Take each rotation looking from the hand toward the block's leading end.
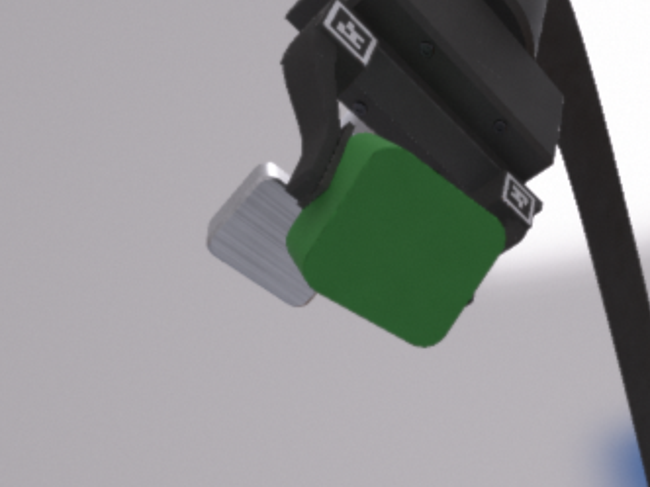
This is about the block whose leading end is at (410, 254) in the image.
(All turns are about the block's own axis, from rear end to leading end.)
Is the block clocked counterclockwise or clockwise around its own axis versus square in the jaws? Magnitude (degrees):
6° clockwise
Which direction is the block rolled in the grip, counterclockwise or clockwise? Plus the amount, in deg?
6° clockwise
